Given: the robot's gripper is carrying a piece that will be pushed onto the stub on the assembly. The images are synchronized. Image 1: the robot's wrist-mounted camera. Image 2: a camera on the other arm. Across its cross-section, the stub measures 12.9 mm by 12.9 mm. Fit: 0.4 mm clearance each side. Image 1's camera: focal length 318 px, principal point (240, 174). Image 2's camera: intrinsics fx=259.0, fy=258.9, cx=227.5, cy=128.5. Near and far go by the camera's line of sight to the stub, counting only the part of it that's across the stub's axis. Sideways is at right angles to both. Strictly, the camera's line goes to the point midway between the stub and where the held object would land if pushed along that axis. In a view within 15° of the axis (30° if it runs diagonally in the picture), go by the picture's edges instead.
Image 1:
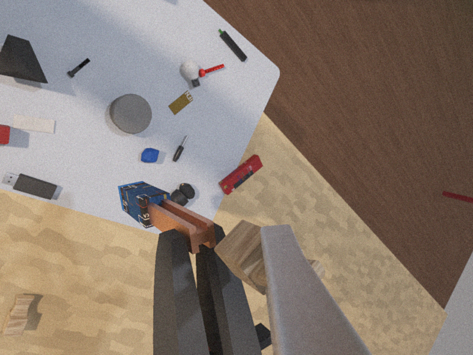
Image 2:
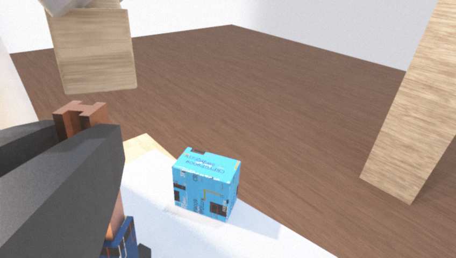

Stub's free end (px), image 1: (203, 237)
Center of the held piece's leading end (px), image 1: (239, 247)
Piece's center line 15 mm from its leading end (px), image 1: (257, 257)
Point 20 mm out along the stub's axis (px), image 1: (224, 250)
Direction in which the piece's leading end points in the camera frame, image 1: [-0.53, -0.10, 0.84]
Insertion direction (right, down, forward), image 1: [-0.56, -0.11, 0.82]
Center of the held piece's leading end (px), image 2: (101, 83)
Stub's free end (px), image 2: (80, 107)
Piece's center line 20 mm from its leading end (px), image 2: (89, 17)
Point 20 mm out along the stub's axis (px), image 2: (68, 51)
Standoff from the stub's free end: 11.6 mm
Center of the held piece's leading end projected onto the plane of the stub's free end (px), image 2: (106, 116)
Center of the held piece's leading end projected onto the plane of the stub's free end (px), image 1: (226, 240)
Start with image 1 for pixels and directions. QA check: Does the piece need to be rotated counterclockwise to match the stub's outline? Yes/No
No
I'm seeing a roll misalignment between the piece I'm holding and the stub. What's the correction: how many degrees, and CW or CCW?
29° CW
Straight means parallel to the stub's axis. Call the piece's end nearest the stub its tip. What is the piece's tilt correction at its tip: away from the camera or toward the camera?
The tip needs 2° toward the camera.
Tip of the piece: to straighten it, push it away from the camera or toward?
Toward
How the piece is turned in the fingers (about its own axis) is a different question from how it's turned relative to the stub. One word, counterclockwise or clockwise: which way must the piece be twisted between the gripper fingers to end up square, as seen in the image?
clockwise
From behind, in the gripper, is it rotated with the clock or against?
against
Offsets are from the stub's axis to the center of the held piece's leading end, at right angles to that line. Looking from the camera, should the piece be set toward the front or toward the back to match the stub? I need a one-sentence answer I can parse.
It should be set toward the front.
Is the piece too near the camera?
No
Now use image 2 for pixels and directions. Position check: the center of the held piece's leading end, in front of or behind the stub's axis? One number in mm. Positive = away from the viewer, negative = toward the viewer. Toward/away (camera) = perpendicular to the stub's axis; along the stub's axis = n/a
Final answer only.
-11.1
